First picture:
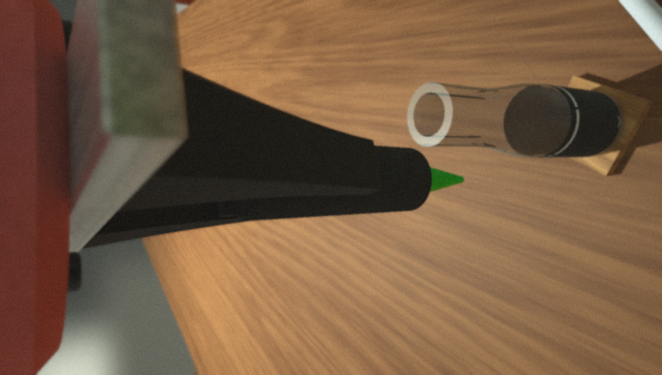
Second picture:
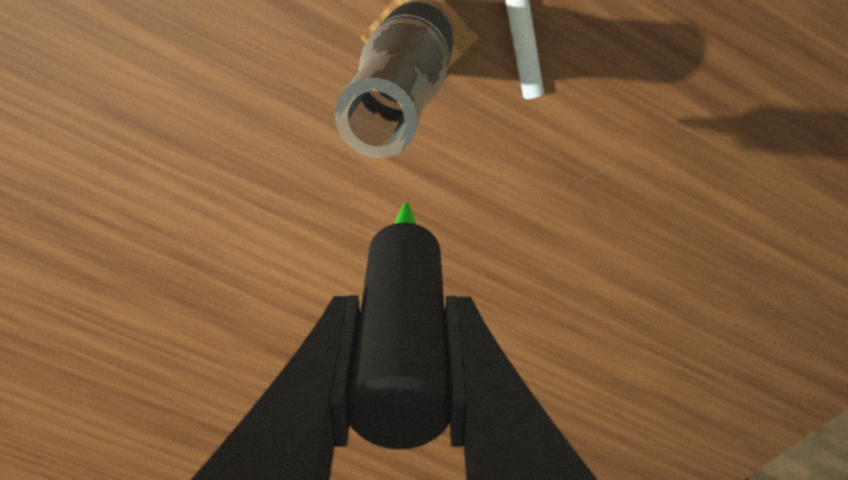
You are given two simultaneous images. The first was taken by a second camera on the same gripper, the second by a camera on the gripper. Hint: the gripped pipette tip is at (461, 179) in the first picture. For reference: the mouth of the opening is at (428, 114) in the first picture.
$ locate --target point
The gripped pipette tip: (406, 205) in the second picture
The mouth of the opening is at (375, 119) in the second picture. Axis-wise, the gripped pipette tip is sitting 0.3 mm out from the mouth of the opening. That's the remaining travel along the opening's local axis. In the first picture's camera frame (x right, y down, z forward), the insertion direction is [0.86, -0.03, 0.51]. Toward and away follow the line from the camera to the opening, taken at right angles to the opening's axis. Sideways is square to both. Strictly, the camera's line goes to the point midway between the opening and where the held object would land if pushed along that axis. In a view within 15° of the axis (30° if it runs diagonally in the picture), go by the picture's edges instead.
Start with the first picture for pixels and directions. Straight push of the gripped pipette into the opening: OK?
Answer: Not yet. Swing the gripped pipette's back end 2.4° down in the image and 6.0° away from the camera, pivoting on its tip. Shift the gripped pipette 21.2 mm up in the image and 15.9 mm away from the camera. Then push it straight in.
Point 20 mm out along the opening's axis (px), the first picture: (382, 111)
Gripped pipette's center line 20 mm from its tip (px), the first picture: (418, 179)
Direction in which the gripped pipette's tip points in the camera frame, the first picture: [0.80, 0.00, 0.60]
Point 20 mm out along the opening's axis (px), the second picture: (360, 148)
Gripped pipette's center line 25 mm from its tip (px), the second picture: (404, 253)
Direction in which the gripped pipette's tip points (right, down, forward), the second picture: [-0.01, -0.51, 0.86]
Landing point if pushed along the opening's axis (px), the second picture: (406, 205)
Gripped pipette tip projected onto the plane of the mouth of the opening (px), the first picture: (462, 179)
